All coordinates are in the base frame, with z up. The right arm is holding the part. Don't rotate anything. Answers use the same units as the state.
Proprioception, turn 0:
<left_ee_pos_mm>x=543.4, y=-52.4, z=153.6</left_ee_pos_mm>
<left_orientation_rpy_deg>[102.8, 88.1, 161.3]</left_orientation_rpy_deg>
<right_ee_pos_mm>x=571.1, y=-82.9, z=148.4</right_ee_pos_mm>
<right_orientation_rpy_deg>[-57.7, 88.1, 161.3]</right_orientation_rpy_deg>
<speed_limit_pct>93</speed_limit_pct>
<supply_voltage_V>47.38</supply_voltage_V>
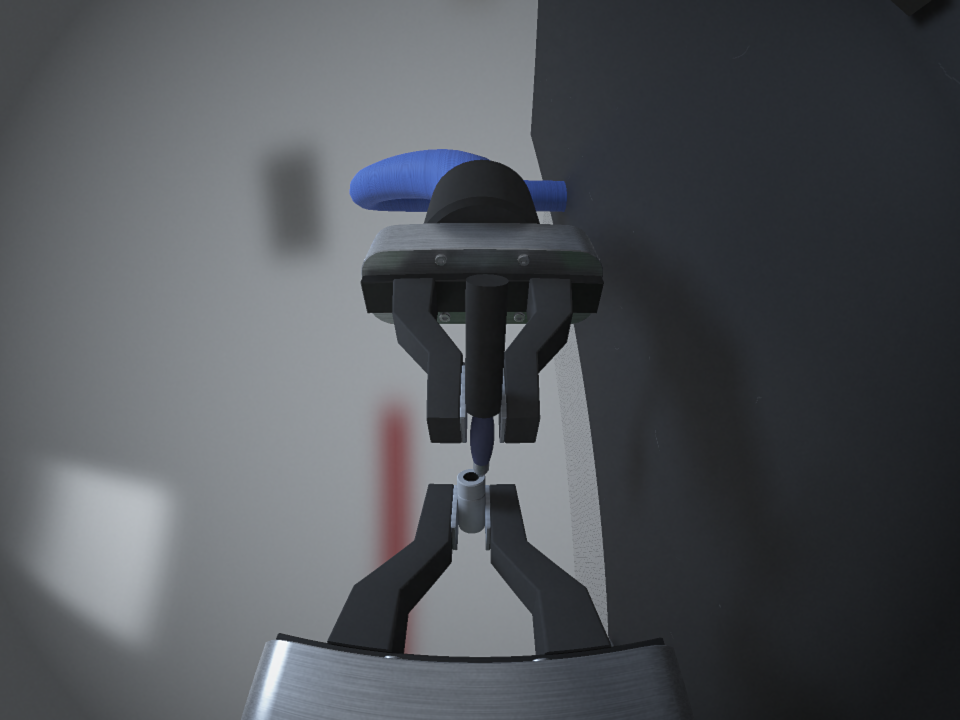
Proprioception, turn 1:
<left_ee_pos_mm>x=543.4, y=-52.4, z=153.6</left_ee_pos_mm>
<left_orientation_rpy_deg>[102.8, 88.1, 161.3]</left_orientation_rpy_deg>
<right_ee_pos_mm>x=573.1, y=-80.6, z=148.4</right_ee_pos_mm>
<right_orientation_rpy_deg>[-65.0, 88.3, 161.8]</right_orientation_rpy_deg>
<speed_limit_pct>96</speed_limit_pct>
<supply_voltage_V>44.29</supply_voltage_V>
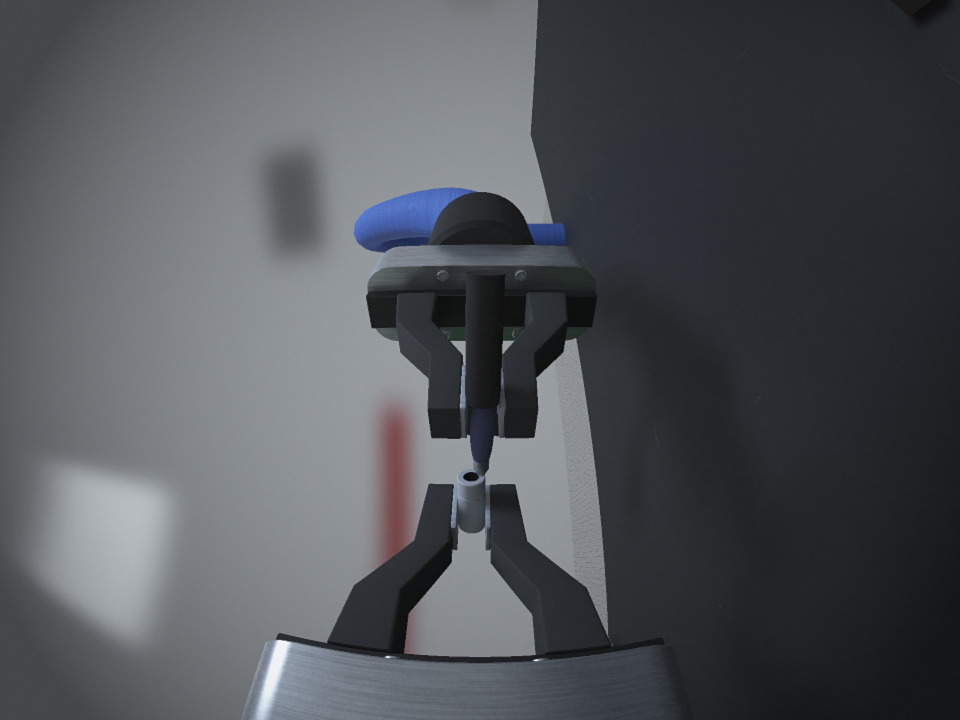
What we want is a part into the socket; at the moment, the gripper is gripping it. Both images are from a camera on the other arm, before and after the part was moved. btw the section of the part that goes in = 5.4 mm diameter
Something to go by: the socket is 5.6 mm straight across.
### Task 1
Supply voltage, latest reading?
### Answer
44.29 V
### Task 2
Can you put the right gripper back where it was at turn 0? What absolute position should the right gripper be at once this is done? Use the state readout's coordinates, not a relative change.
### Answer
x=571.1, y=-82.9, z=148.4
